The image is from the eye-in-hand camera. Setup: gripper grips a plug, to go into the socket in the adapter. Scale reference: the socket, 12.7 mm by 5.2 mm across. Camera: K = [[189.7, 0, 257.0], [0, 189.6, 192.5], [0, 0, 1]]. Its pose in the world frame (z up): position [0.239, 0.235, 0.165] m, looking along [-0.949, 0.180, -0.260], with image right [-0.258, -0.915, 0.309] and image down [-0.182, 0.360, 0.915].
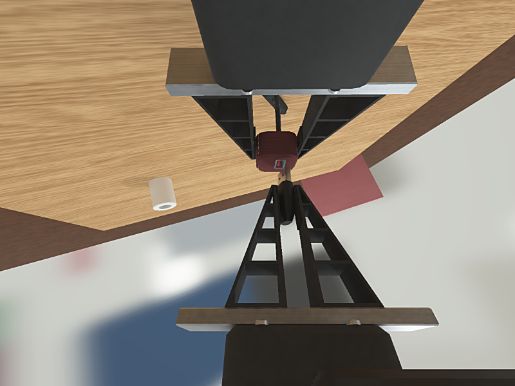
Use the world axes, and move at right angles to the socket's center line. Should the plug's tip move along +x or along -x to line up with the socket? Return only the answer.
+x

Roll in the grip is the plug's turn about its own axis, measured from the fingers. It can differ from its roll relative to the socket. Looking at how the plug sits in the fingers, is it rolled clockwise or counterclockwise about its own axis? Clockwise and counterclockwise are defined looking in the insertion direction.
clockwise

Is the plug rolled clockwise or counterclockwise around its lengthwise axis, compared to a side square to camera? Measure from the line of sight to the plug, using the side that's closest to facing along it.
clockwise

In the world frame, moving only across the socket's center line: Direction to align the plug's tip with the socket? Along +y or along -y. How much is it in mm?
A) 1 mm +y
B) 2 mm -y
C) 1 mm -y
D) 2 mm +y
D

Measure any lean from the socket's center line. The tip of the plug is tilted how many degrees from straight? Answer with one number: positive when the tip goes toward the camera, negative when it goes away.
-13°

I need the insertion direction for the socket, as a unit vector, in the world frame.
[-0.09, -0.29, -0.95]

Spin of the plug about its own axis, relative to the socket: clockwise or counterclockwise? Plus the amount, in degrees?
Unclear from this view: probably between 33° clockwise and 5° clockwise. I'd look again from closer, or from another side.

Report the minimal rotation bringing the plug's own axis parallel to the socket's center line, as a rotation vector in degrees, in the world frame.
[-2, -12, 4]

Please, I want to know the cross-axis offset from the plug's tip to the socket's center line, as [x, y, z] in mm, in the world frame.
[3.4, 1.9, -0.9]

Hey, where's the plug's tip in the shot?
[283, 171]

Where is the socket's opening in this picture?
[279, 164]

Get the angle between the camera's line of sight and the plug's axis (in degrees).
55

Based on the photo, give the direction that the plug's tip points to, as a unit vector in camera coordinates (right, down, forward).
[0.02, -0.88, 0.48]

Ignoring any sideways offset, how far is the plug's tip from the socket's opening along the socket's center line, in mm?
4 mm

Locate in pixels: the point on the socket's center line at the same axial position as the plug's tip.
[280, 169]

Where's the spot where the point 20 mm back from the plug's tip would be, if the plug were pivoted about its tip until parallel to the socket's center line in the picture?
[284, 197]

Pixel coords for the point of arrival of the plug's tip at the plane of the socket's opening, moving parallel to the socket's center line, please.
[283, 165]
